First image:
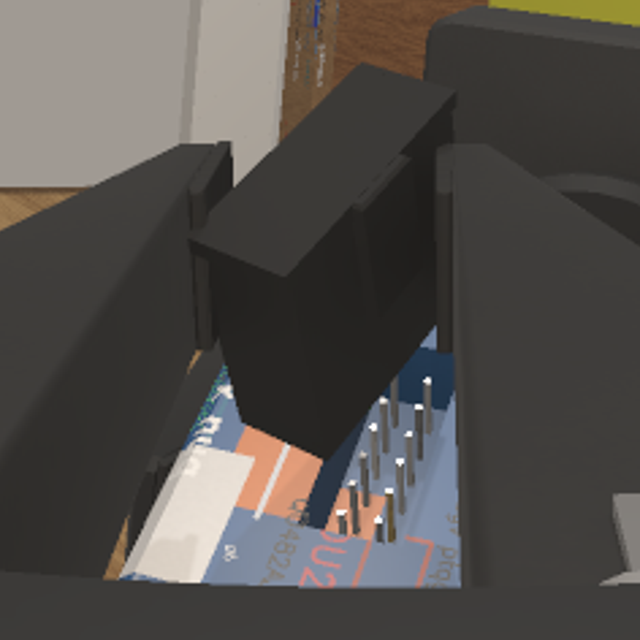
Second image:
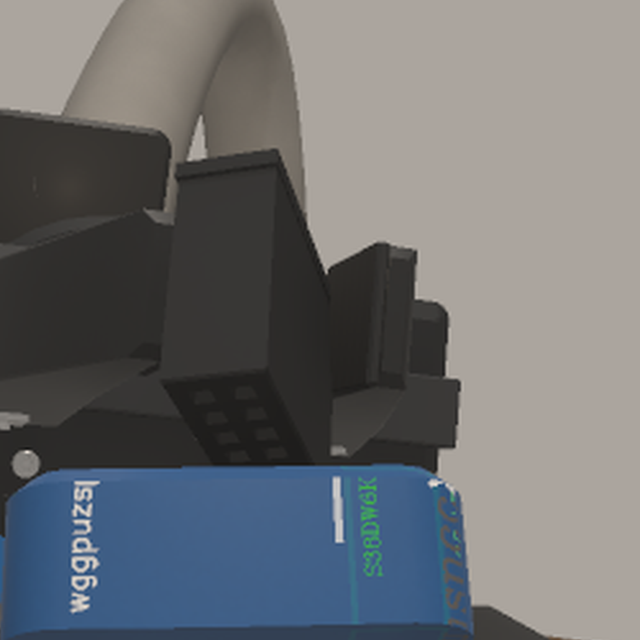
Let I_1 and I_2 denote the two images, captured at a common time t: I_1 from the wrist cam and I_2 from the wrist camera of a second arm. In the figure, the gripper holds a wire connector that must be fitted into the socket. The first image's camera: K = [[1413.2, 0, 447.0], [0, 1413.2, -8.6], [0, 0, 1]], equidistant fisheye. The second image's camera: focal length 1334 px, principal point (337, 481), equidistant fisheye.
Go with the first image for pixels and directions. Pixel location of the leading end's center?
(358, 354)
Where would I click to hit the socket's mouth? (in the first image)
(386, 435)
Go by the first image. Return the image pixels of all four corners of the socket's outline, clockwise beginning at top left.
(372, 337), (465, 354), (402, 547), (297, 524)
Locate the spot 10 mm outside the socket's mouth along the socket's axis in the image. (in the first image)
(383, 376)
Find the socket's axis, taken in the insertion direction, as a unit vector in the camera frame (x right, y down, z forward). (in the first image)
[0.00, 0.84, 0.54]
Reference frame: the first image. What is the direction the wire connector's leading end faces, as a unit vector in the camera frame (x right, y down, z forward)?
[0.07, 0.83, 0.55]
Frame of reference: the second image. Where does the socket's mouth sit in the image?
(221, 546)
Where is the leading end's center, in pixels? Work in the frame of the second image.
(251, 445)
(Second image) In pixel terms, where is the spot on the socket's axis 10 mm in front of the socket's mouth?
(219, 459)
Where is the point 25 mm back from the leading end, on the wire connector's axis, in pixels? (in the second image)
(260, 254)
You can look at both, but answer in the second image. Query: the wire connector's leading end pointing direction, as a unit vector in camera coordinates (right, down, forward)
[-0.01, 0.89, -0.46]
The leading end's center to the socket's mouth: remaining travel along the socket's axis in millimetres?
11 mm
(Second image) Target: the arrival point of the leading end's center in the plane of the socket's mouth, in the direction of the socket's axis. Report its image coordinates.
(253, 539)
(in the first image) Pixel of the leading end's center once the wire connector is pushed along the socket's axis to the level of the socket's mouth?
(362, 417)
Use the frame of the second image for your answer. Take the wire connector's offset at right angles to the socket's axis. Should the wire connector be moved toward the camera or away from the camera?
away from the camera
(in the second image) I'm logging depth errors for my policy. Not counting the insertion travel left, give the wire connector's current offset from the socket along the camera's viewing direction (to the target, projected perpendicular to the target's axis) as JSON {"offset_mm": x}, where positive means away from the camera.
{"offset_mm": -2}
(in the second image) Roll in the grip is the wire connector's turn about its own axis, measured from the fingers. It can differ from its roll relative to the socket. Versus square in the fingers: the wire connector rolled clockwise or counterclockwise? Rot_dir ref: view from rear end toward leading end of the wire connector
clockwise
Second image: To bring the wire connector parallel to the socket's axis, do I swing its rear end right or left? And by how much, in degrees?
left, 4°
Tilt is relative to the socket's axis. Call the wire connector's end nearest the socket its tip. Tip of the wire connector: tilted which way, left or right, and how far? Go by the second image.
4° to the left
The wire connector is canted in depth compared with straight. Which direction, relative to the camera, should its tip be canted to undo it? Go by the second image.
Away from the camera
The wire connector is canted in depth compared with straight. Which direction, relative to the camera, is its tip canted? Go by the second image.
Toward the camera
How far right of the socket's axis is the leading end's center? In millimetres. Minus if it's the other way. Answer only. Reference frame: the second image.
3
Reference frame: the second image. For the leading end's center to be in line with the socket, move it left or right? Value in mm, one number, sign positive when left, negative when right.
3
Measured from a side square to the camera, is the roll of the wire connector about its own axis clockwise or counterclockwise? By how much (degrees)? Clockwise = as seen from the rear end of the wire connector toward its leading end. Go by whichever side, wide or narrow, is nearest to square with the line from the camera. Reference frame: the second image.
clockwise, 17°
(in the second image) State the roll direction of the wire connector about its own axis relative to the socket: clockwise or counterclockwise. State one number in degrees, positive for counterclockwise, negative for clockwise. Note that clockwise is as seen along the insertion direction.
-17
